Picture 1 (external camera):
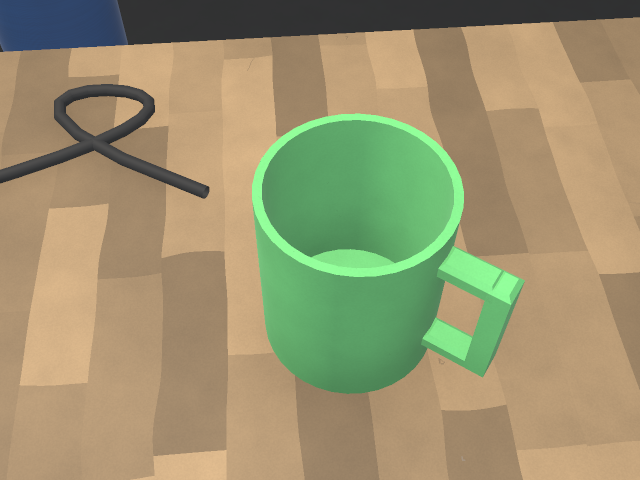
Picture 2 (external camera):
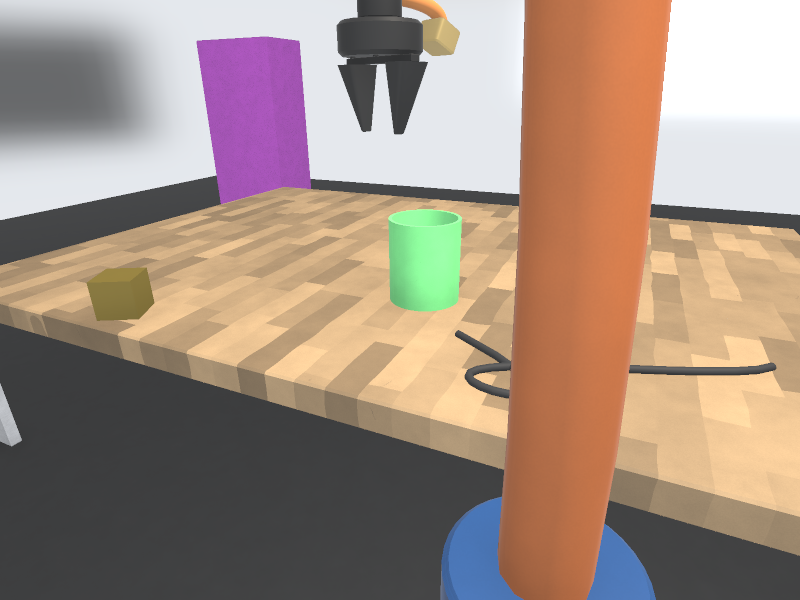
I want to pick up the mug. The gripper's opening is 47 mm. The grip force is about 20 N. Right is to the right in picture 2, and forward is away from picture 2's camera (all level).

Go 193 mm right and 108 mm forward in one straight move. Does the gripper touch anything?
No
